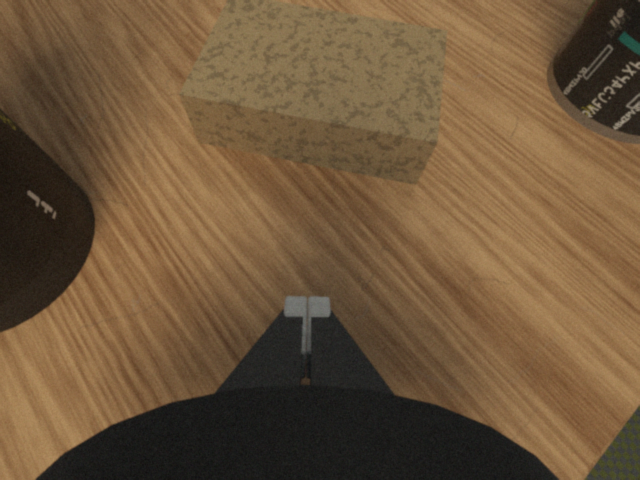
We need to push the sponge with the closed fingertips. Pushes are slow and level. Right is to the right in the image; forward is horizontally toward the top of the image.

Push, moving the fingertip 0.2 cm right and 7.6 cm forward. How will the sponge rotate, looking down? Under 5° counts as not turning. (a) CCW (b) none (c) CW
b
